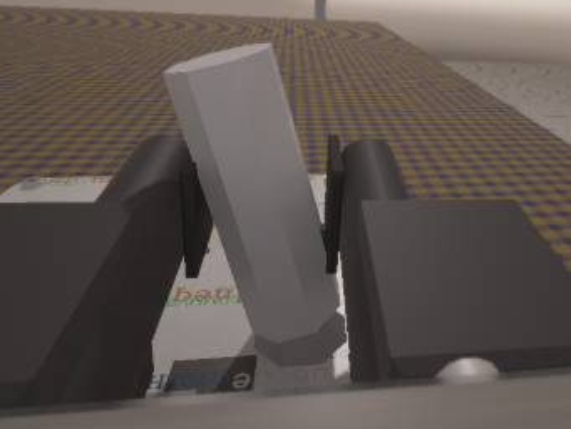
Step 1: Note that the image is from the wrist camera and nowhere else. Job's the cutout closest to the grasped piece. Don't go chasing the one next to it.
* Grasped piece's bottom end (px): (297, 306)
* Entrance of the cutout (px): (301, 331)
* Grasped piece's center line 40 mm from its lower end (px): (231, 94)
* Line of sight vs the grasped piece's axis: 55°
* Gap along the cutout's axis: 4.9 mm
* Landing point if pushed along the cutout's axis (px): (296, 330)

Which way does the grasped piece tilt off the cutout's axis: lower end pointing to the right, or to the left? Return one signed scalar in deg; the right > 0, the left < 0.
16

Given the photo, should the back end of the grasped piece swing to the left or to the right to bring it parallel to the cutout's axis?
Right

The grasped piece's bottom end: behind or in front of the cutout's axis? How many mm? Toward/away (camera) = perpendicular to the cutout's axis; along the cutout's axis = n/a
Behind, 0.3 mm

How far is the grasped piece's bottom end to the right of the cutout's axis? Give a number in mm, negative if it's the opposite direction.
-0.8
